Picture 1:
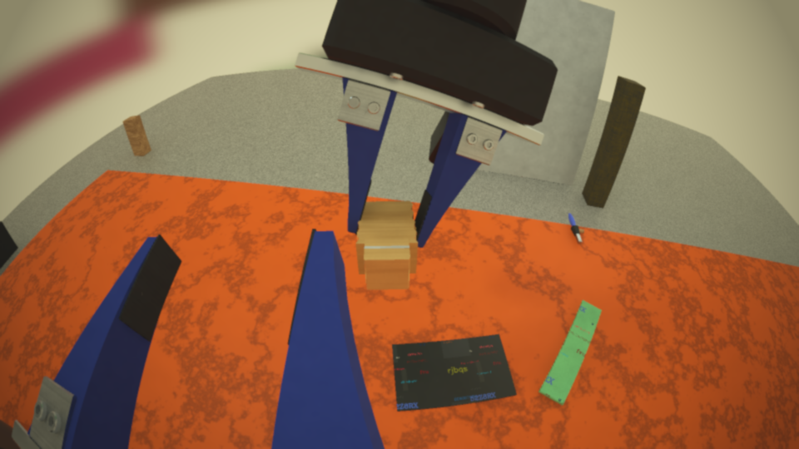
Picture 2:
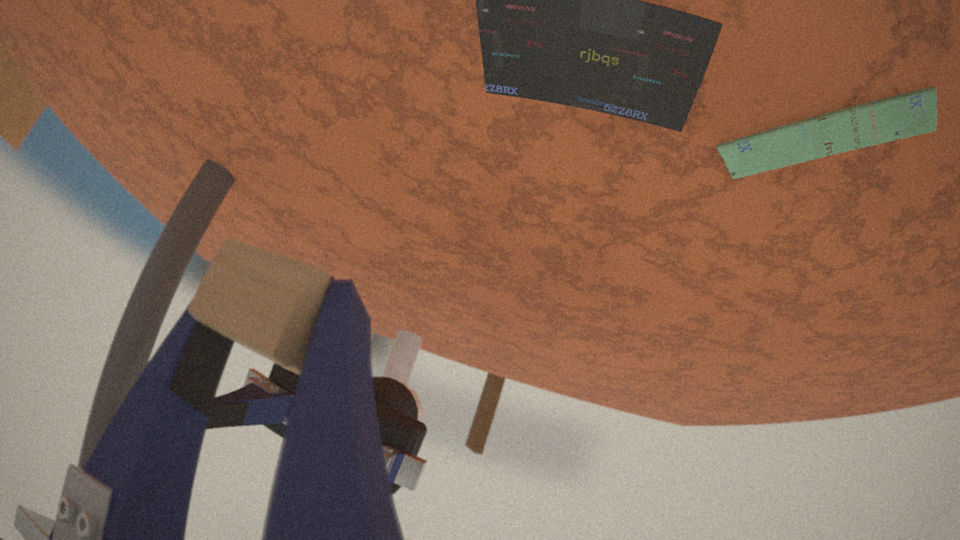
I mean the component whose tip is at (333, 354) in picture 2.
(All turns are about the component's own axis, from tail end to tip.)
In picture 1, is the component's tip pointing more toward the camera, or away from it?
toward

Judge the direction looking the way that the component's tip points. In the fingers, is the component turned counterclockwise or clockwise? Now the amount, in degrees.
17.9 degrees clockwise

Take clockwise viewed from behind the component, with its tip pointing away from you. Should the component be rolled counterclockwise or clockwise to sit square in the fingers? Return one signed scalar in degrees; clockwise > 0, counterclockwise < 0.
-17.9
